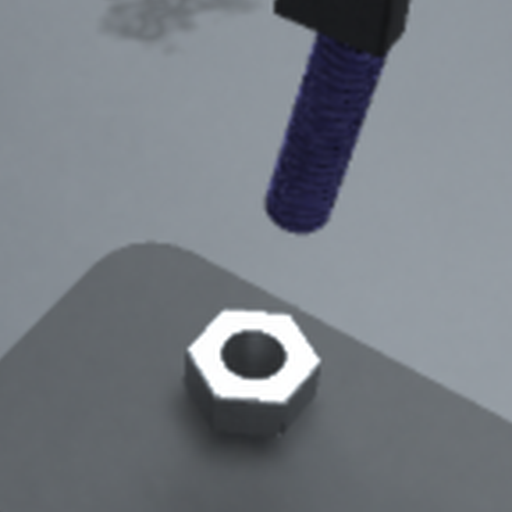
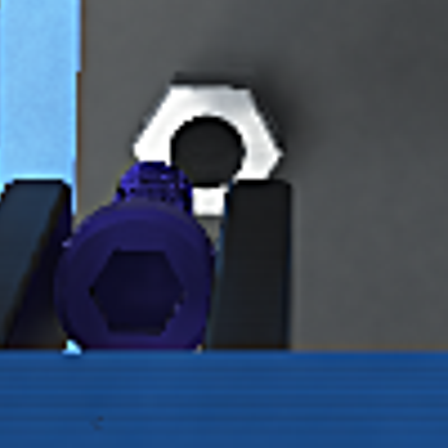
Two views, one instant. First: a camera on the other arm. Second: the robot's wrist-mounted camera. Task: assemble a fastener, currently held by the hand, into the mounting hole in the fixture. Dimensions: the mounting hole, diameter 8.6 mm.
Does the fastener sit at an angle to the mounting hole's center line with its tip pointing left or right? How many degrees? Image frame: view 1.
Left, 7°
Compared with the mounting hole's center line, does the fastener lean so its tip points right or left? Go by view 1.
Left
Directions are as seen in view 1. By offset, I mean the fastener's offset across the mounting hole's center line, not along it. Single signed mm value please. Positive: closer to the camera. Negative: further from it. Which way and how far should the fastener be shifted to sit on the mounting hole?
3
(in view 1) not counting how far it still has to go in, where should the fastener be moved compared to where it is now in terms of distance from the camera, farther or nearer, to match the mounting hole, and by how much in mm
nearer, 3 mm
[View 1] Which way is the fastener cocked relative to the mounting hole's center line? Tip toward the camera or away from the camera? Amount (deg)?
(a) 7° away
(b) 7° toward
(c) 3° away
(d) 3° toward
a
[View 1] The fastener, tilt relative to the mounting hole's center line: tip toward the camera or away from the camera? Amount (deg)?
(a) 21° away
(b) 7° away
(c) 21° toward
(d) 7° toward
b
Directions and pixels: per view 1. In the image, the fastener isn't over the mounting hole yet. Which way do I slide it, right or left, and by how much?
Left, 3 mm
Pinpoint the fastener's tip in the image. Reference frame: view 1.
(296, 208)
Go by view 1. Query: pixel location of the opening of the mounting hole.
(253, 354)
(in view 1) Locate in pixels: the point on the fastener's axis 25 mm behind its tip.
(344, 65)
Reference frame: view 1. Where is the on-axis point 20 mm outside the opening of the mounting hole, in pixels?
(266, 242)
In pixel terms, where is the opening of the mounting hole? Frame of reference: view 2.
(207, 152)
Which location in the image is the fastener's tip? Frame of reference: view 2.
(155, 198)
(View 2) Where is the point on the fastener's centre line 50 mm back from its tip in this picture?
(138, 284)
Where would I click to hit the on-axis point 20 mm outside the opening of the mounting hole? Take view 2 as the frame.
(197, 204)
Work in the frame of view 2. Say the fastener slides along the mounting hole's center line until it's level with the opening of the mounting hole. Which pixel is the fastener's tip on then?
(170, 139)
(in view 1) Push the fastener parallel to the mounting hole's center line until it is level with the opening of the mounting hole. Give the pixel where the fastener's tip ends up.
(279, 339)
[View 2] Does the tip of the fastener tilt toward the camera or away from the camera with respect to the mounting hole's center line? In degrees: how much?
Away, 9°
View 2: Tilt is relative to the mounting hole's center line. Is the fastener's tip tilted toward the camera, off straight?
No.
